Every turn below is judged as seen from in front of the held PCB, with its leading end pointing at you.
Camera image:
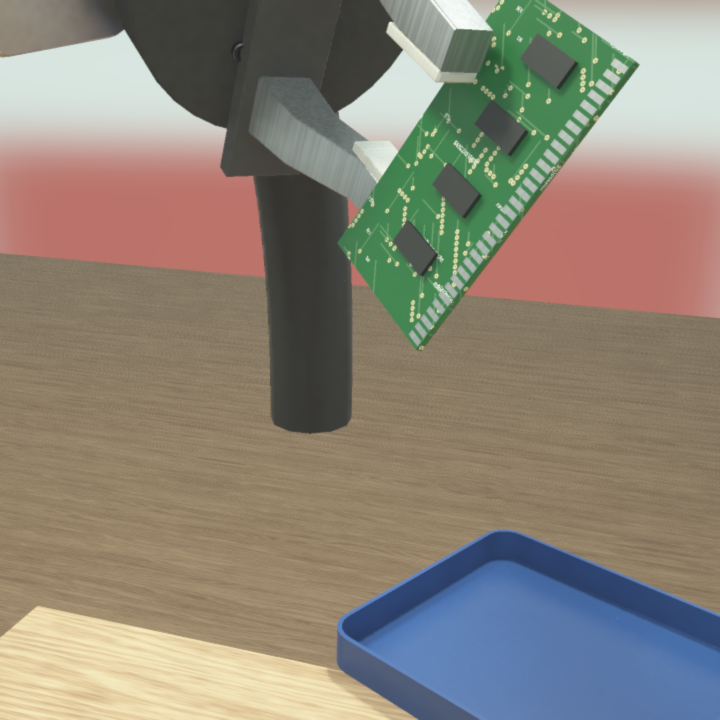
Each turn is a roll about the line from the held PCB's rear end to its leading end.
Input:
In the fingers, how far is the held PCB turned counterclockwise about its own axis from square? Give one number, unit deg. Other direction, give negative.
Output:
-22
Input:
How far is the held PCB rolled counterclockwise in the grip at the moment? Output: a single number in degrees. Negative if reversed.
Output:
-22
